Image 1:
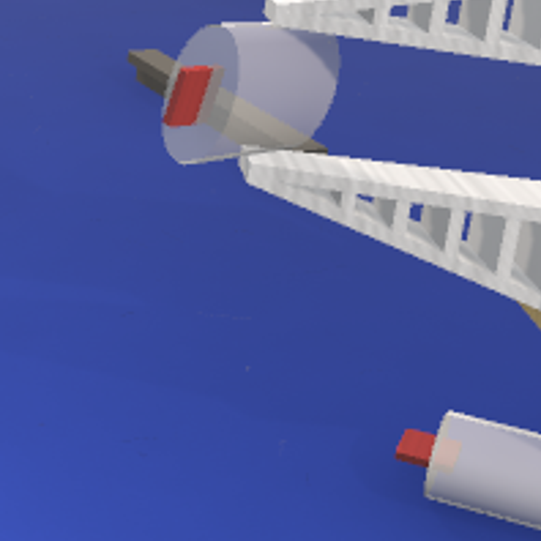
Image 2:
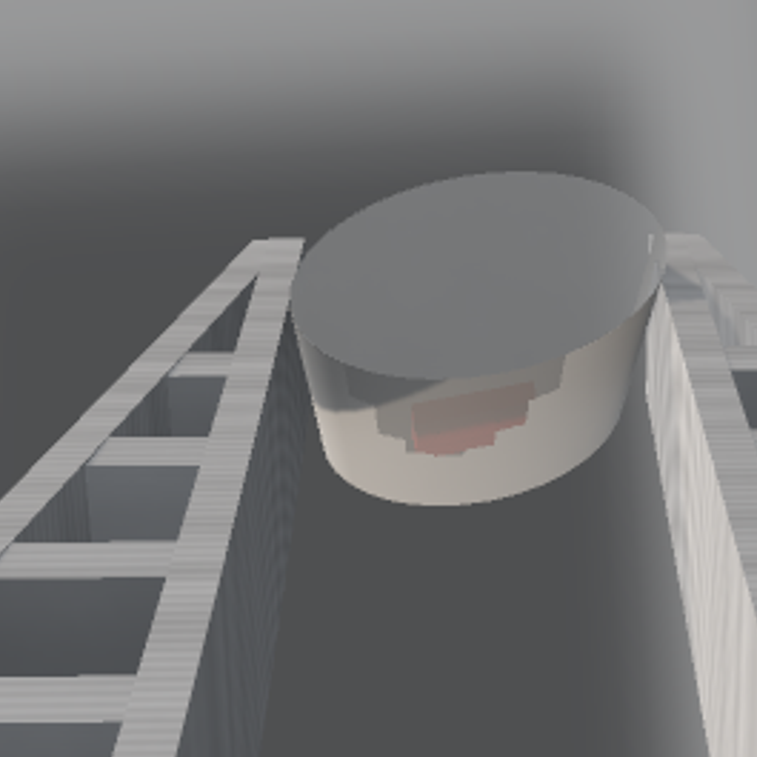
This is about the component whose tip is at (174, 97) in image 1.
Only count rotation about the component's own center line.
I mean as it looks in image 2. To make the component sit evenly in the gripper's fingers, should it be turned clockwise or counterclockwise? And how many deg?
Clockwise, 10°
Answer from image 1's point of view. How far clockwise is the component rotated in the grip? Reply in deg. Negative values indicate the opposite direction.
+10
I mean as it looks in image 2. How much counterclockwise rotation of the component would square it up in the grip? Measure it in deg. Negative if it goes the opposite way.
-10
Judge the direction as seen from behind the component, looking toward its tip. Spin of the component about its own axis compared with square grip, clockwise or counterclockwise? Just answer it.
Counterclockwise
